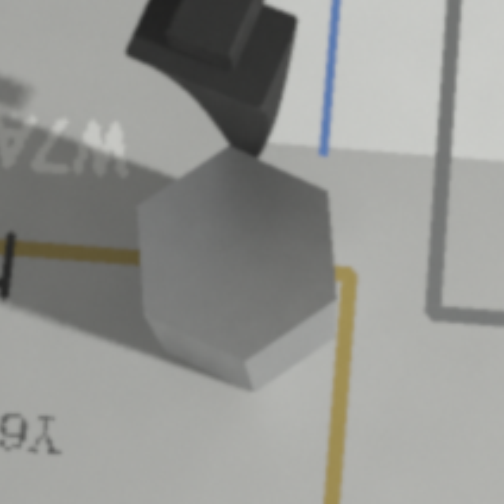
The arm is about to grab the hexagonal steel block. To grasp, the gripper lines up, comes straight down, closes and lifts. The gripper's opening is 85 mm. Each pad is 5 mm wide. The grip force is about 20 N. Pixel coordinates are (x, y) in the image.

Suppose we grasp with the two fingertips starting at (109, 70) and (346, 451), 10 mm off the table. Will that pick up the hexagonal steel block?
Yes.
